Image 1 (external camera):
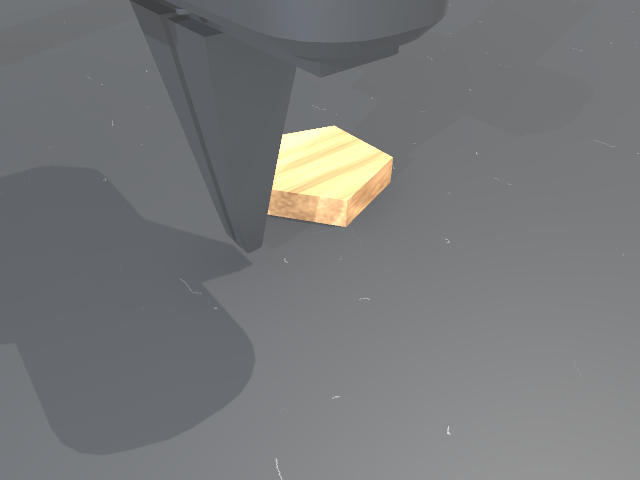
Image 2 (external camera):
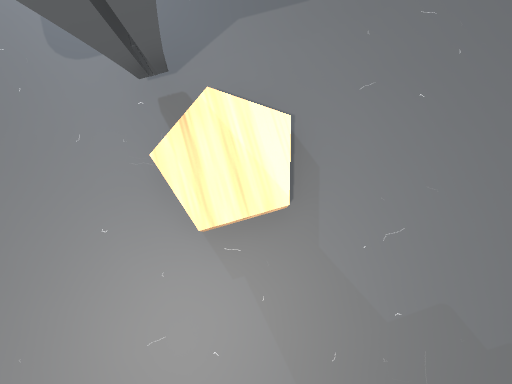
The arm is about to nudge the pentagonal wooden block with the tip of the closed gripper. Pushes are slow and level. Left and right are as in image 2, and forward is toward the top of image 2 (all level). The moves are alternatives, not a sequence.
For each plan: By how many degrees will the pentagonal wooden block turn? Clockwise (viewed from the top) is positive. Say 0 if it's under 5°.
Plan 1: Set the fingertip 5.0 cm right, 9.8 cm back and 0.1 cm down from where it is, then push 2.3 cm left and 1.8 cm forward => 15
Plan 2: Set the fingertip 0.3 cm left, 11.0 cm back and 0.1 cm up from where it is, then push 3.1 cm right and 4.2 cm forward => 0
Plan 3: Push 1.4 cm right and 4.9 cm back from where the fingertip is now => -20
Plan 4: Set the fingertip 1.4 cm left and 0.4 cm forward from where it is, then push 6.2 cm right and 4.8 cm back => 32
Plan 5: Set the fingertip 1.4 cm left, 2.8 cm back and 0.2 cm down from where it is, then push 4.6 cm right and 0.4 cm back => 24
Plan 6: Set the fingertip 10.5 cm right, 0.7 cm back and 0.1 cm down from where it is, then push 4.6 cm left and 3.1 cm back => 0
